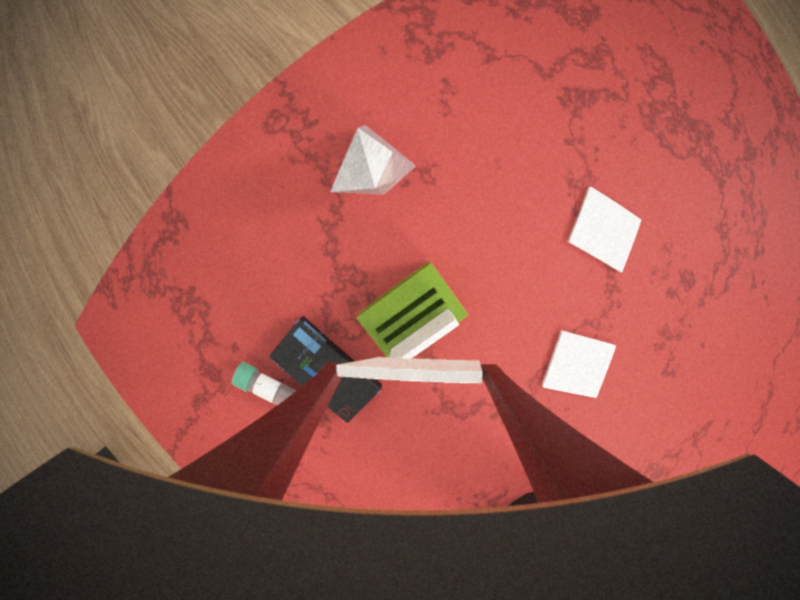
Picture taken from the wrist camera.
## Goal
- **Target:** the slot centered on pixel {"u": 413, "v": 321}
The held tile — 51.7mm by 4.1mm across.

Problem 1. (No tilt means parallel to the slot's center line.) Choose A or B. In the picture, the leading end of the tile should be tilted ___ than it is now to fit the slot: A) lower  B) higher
B

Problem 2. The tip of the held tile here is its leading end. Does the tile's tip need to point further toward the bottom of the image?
No

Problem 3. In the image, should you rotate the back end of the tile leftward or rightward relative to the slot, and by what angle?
Rightward, 11°

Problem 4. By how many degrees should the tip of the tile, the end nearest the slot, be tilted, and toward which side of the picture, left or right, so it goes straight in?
11° to the left

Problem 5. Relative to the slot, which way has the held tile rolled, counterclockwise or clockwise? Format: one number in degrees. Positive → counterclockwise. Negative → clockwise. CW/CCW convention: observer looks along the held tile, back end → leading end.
-36

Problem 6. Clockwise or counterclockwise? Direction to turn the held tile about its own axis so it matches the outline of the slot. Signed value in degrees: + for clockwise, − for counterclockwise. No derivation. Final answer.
-36

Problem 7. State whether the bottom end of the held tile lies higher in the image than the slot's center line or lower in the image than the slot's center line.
lower

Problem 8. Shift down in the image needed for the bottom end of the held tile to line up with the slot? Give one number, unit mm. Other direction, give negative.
-3.3
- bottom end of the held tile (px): (428, 363)
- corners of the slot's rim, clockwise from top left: (382, 339), (441, 297), (444, 302), (386, 344)
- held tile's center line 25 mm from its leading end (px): (421, 366)
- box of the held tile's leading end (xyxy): [378, 357, 479, 368]
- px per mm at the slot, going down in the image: 1.3
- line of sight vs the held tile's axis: 8°
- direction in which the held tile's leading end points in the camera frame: [0.19, 0.09, 0.98]
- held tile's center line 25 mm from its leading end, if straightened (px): (431, 382)
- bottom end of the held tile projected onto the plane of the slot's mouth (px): (421, 325)
